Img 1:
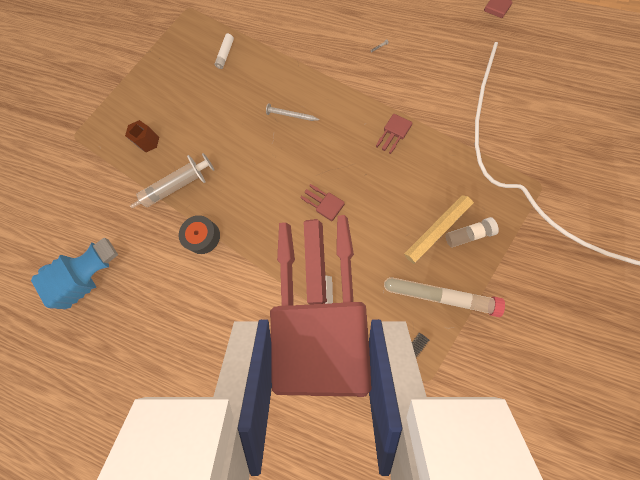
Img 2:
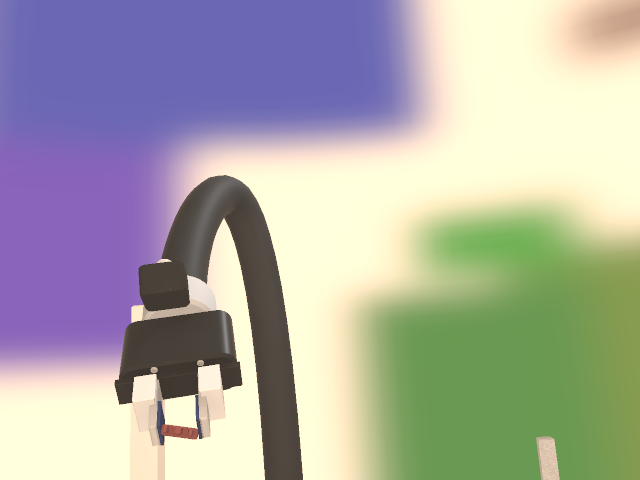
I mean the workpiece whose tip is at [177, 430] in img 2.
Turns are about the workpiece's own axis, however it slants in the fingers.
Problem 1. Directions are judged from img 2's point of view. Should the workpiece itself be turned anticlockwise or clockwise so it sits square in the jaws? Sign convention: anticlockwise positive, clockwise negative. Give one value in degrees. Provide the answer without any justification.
16
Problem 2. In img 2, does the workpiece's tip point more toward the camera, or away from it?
Toward
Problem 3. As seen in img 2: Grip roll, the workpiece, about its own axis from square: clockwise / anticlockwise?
Clockwise
